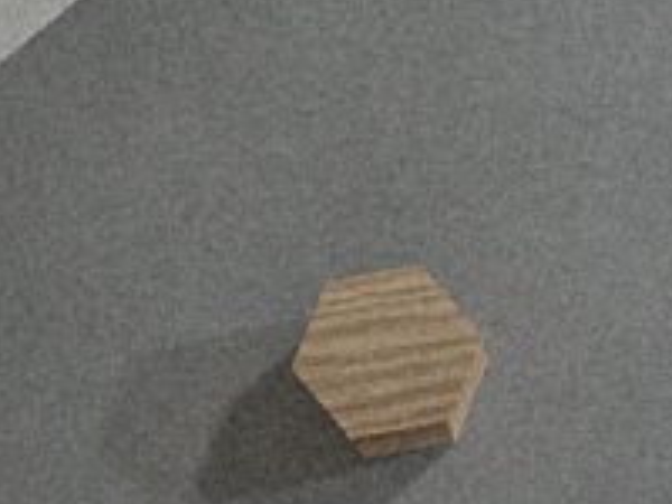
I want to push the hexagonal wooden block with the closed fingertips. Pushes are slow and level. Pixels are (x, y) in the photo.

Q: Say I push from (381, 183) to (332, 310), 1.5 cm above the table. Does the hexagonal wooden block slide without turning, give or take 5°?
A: No
